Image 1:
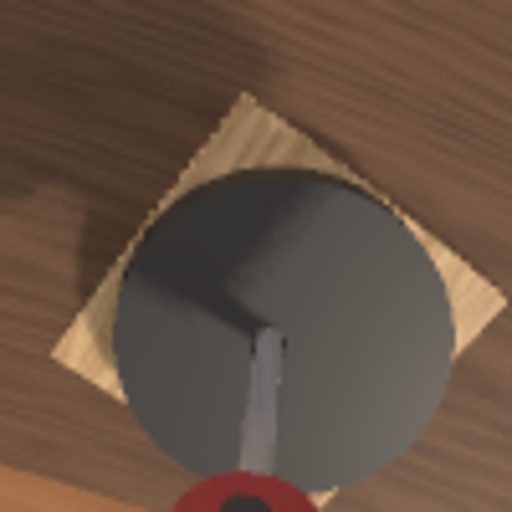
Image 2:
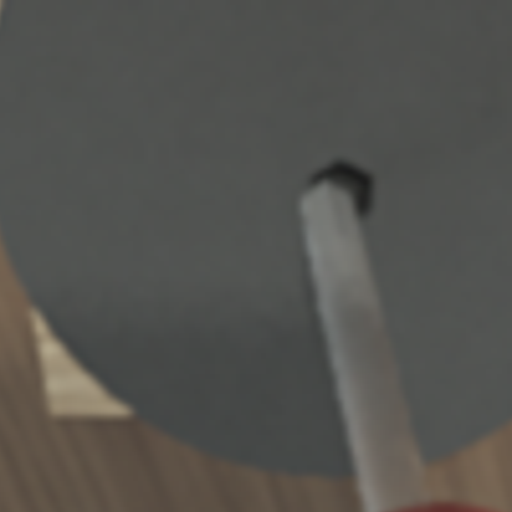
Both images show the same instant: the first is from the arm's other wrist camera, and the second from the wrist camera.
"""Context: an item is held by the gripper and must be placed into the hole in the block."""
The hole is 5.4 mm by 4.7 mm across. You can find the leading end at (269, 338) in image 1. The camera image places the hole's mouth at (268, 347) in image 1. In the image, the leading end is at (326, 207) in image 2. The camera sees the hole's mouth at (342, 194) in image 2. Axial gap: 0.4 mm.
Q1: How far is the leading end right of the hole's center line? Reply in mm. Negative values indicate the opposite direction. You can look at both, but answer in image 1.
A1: +1
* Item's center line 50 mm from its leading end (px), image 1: (252, 495)
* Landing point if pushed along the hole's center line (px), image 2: (326, 205)

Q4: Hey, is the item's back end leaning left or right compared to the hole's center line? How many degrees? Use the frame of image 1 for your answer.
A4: Left, 7 degrees

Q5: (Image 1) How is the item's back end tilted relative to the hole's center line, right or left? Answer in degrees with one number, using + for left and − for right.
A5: +7

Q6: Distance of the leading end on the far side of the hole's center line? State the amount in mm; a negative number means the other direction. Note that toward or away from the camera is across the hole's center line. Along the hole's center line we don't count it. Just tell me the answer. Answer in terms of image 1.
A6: -2

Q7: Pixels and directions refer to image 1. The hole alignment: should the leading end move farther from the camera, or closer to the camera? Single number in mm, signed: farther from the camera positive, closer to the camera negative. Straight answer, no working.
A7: +2
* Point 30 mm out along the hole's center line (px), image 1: (282, 412)

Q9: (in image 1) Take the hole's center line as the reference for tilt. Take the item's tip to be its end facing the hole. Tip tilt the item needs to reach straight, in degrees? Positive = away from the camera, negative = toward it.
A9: +5°

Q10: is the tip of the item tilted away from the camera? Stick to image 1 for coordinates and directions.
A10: no
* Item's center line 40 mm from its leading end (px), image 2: (388, 465)
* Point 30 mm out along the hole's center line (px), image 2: (327, 377)
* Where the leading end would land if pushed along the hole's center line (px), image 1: (269, 338)
